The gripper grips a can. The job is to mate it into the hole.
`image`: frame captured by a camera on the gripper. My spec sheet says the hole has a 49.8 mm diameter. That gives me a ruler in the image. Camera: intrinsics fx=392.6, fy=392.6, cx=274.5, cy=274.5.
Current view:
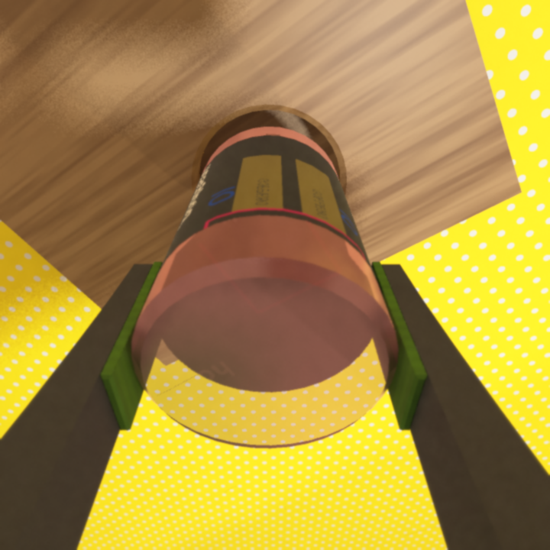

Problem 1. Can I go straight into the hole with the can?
Yes. It's lined up and straight, so push it straight in.
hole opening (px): [269, 187]
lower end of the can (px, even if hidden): [270, 196]
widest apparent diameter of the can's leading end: 125 px
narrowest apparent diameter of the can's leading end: 117 px
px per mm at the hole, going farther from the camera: 2.7
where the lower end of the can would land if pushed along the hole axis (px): [270, 184]
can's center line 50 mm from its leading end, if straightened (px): [267, 286]
